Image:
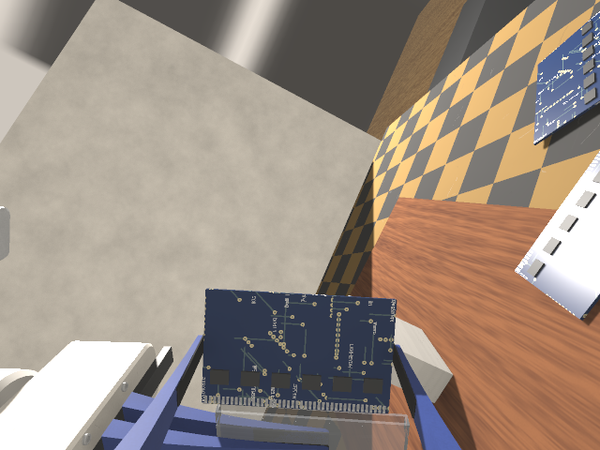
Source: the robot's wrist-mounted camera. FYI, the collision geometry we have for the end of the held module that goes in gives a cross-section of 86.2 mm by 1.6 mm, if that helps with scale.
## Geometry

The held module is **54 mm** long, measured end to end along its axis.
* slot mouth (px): [310, 413]
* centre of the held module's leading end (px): [294, 407]
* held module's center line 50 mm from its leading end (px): [300, 301]
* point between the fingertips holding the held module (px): [298, 345]
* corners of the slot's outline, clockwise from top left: [220, 404], [404, 416], [406, 423], [218, 410]
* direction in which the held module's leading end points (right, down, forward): [-0.05, 1.00, 0.07]
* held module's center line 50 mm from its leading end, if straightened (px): [294, 312]
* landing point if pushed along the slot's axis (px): [294, 418]
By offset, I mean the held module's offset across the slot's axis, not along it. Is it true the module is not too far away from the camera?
Yes
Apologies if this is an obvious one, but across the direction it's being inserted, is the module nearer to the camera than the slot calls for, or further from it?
nearer
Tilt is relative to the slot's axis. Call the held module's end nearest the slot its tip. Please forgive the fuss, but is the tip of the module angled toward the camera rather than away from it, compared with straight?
Yes
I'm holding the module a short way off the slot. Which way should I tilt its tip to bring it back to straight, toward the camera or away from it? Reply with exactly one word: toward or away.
away
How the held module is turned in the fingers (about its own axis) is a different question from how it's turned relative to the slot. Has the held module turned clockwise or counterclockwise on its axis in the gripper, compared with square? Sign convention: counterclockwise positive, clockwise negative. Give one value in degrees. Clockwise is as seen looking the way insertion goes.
0
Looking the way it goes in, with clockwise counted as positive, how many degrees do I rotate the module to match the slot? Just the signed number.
+4
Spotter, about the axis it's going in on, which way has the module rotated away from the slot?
Counterclockwise
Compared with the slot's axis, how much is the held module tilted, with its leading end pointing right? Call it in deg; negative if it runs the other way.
-3
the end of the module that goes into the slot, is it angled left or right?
left
